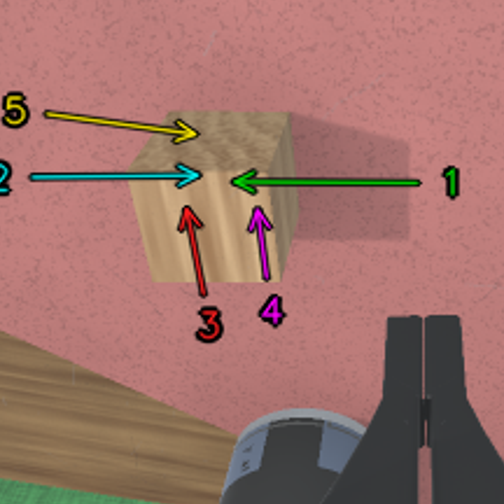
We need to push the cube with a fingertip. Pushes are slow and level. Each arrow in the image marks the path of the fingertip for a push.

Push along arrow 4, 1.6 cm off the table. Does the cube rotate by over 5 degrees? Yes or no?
Yes
